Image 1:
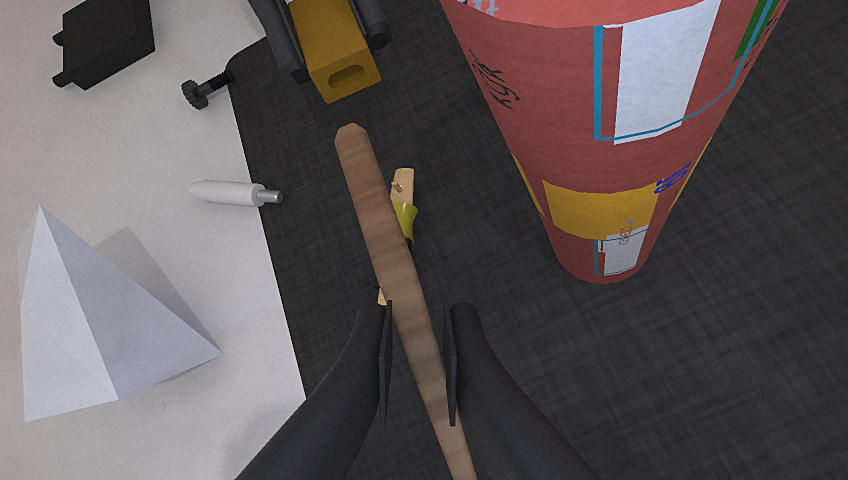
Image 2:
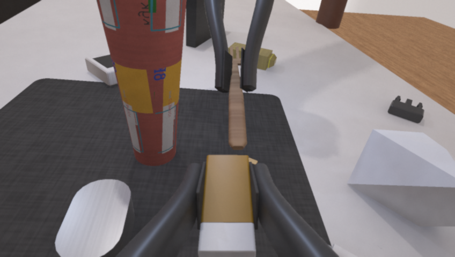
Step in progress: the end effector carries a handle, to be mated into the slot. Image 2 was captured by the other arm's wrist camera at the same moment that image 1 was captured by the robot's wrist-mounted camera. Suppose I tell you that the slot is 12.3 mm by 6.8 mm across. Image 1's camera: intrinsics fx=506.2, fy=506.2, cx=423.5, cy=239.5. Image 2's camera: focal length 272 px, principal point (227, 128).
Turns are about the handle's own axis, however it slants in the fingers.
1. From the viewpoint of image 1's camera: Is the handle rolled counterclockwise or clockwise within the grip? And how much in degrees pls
13.5° counterclockwise
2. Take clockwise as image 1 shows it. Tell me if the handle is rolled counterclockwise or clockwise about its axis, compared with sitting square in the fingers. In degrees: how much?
13.5° counterclockwise
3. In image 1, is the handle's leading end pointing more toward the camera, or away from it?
away
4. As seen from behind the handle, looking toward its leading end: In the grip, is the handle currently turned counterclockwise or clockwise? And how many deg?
13.5° counterclockwise
